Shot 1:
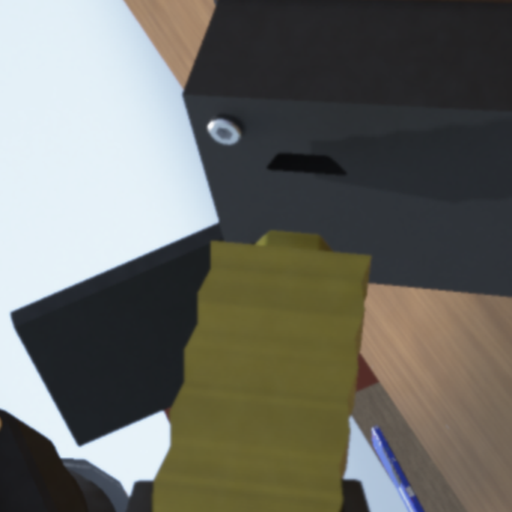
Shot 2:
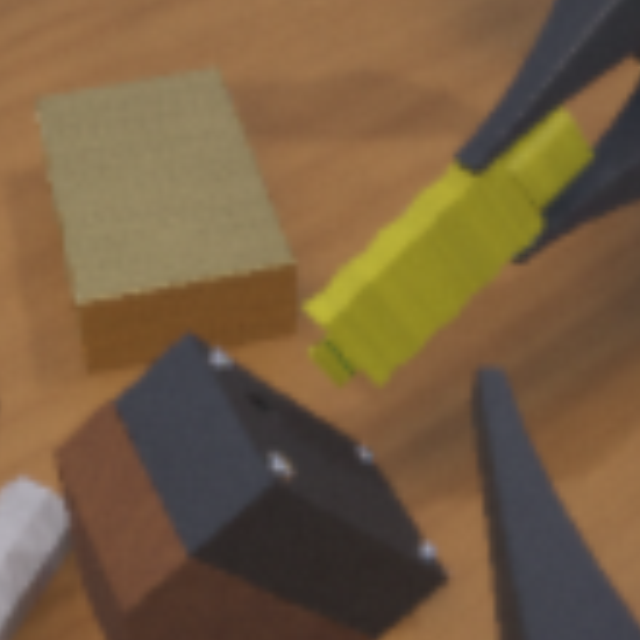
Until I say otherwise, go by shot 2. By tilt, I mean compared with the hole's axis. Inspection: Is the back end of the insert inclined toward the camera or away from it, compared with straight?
The back end is inclined 11° away from the camera.

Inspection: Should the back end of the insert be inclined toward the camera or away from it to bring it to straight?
The back end should be inclined 11° toward the camera.

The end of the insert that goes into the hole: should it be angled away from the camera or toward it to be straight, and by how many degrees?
Away from the camera, 11°

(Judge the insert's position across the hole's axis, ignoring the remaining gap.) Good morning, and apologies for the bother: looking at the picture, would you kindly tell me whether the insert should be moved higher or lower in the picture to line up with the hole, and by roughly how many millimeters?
Higher, by 2.0 mm

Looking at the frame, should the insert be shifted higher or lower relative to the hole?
Higher

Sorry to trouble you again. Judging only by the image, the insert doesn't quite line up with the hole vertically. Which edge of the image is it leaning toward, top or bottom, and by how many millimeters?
Bottom, 2.0 mm
